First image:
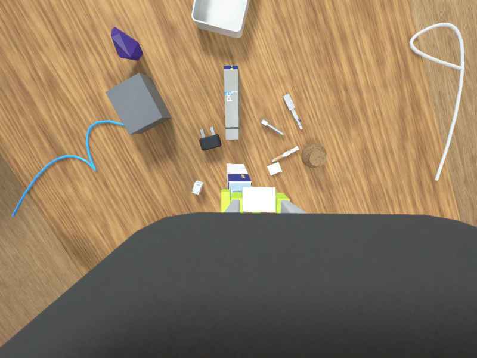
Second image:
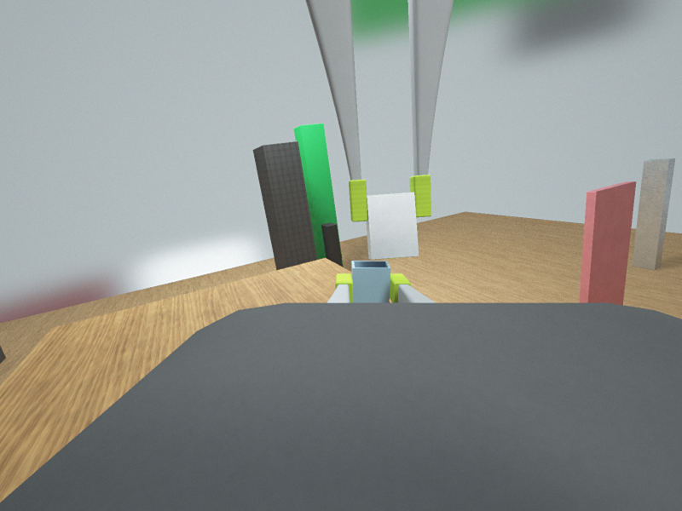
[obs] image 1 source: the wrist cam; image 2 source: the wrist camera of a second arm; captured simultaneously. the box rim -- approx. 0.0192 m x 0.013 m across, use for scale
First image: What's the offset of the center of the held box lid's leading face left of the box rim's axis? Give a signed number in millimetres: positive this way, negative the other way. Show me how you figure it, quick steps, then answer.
Leading end at [255, 196], box rim at [241, 196]
Gap along the axis ≈ 3.2 mm
Pushed straight on, it lands at [255, 195]
Its miss has a component of 13.0 px right
Scale that way ≈ 1.15 px/mm
Offset = 13.0 / 1.15 = 11.3 mm
Answer: -11.3
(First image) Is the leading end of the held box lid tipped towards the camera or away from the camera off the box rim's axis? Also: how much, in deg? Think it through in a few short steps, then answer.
Leading end at [255, 196]
30 mm back along its center line: [258, 199]
If it were straight, that would be at [261, 210]
The difference has a component of 10.7 px towards the camera
At about 1.27 px/mm, that's 10.7 / 1.27 = 8.4 mm
Its tail end leans asin(8.4 / 30) = 16° that way, so its leading end points away from the camera
Answer: away, 16°
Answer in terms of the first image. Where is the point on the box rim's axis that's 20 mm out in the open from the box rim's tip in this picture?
[243, 205]
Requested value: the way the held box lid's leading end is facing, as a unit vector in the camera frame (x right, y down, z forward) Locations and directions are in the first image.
[0.00, 0.02, 1.00]
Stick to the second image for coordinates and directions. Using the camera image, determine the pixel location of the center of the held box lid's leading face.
[392, 258]
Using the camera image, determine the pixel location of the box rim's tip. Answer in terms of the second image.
[370, 264]
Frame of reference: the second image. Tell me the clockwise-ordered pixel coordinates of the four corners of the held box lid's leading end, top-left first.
[368, 259], [411, 256], [418, 256], [371, 259]
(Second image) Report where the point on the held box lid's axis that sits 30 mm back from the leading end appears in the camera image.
[388, 200]
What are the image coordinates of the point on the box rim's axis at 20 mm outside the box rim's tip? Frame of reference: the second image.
[371, 226]
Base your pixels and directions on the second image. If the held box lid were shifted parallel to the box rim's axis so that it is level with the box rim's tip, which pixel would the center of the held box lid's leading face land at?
[392, 263]
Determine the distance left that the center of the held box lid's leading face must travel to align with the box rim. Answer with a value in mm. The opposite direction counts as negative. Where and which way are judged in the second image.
11.3
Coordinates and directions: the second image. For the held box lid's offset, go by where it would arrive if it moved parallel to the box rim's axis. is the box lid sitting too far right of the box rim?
yes
